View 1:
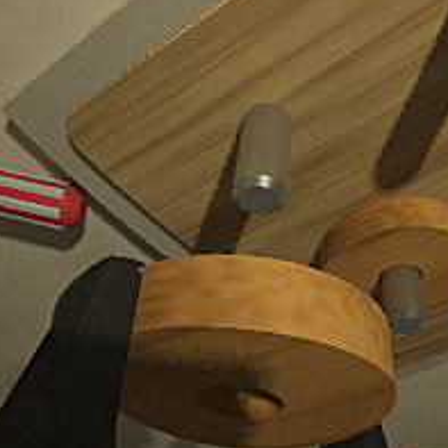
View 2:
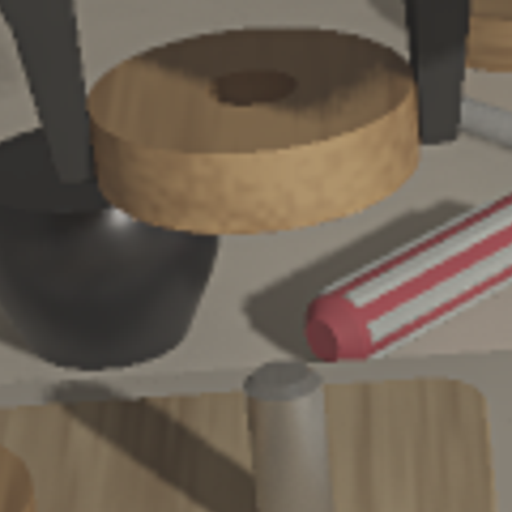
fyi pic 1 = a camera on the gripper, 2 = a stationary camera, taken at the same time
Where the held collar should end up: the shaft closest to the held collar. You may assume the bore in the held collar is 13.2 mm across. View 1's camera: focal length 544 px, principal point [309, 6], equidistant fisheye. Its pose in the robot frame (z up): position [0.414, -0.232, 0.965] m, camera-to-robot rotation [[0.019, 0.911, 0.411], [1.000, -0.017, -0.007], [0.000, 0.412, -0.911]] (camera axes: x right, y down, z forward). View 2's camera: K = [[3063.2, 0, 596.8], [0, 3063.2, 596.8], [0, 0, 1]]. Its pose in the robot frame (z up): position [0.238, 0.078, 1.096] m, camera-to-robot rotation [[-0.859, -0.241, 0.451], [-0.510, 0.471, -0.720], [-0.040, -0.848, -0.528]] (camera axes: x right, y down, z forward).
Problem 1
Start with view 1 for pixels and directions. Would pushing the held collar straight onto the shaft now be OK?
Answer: Yes. It's lined up and straight, so push it straight on.
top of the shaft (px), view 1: [259, 200]
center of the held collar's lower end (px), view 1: [245, 339]
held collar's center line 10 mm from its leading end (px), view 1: [240, 391]
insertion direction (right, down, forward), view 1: [0.00, -0.41, 0.91]
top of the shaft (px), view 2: [281, 373]
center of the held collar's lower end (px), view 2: [259, 166]
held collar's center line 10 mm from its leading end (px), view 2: [252, 101]
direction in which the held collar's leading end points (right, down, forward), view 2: [0.04, 0.85, 0.53]
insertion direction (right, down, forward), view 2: [0.04, 0.85, 0.53]
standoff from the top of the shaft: 33.5 mm
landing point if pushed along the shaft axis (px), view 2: [281, 372]
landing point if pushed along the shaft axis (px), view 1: [259, 201]
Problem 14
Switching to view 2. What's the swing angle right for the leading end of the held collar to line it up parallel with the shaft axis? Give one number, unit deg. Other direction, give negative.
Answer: 0
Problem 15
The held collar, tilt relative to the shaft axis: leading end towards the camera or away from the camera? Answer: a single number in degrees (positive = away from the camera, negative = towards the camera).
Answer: 0
